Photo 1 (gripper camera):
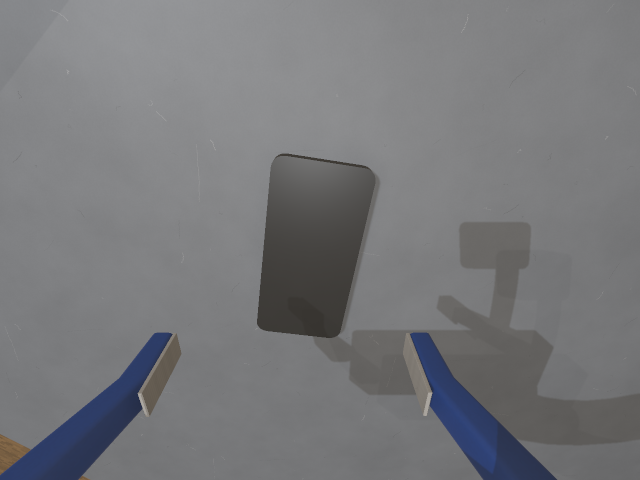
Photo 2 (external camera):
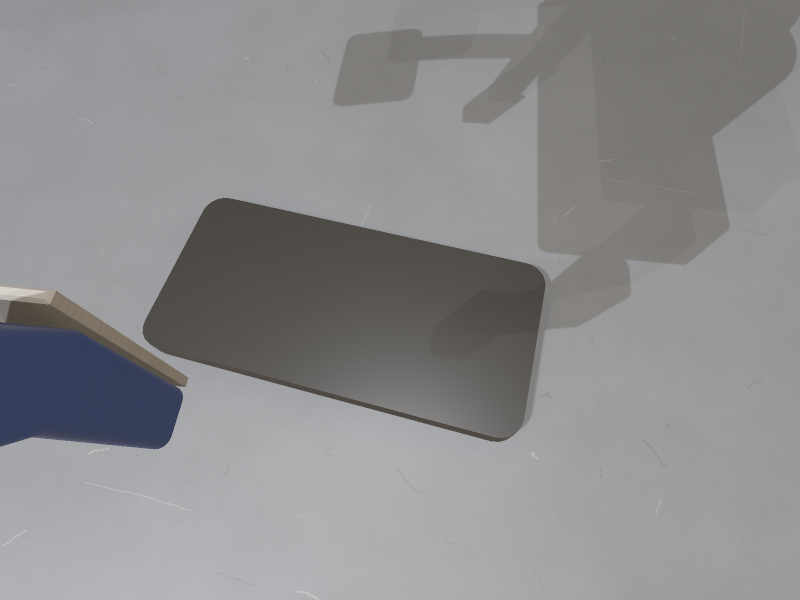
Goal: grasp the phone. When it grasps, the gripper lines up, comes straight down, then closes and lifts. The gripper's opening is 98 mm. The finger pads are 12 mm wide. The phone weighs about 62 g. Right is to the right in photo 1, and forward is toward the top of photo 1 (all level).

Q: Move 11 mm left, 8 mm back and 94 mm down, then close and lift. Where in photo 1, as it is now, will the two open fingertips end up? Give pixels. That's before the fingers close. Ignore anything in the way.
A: (217, 256) and (354, 256)

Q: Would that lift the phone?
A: No

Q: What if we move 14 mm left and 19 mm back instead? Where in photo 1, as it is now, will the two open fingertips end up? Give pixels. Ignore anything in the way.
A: (156, 375) and (368, 375)

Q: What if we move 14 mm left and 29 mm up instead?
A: (107, 404) and (386, 403)

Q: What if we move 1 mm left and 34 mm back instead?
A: (191, 396) and (394, 395)

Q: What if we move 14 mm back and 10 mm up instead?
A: (176, 385) and (406, 384)

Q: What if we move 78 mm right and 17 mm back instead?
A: (356, 369) and (567, 369)

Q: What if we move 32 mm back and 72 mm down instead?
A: (229, 301) and (372, 302)

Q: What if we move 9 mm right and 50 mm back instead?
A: (216, 419) and (410, 418)

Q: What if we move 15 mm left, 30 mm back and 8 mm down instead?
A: (167, 377) and (363, 377)
